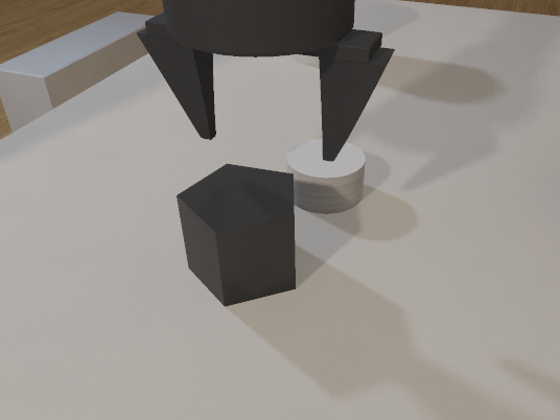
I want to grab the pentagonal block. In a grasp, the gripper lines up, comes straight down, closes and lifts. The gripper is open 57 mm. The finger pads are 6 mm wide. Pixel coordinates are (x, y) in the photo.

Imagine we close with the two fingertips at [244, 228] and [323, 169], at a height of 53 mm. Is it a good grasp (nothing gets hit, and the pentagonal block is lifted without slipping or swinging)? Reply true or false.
false
